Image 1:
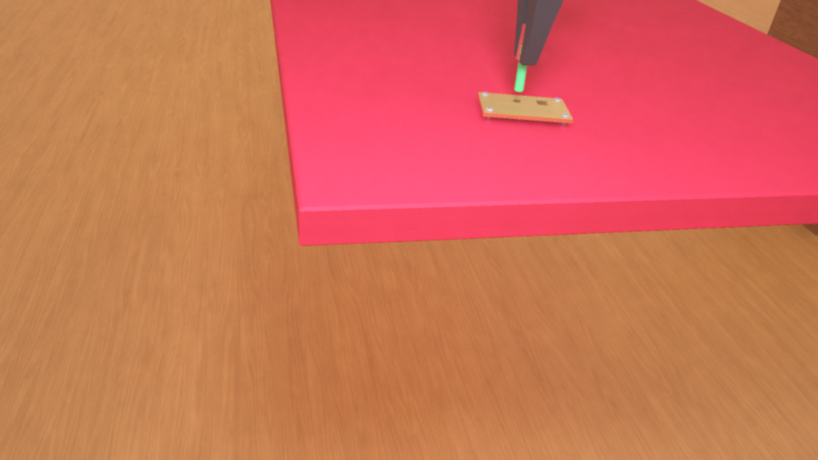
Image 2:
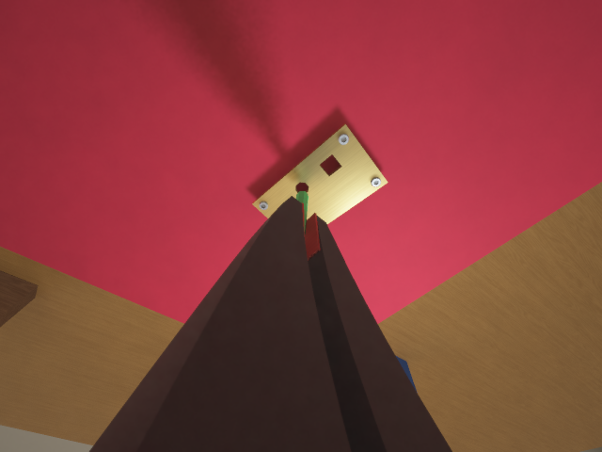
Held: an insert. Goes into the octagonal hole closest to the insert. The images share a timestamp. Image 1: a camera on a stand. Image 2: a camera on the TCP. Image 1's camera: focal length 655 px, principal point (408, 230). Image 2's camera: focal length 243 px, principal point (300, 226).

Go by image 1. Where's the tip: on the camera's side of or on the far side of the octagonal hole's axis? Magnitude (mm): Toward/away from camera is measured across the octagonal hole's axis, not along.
camera's side, 0.7 mm

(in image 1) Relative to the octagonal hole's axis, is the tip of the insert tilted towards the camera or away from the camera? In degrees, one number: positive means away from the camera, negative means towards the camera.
-0.8
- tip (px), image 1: (518, 90)
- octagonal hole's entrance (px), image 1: (516, 100)
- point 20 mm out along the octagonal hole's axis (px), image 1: (520, 78)
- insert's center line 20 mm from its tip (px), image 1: (522, 67)
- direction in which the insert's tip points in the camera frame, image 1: [-0.06, 0.84, 0.53]
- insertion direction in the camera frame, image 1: [-0.09, 0.83, 0.55]
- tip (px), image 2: (302, 196)
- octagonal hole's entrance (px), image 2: (302, 188)
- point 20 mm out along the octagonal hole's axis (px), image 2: (301, 203)
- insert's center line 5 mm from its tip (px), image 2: (302, 200)
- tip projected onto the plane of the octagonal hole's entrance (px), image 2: (302, 189)
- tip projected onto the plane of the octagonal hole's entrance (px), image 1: (516, 101)
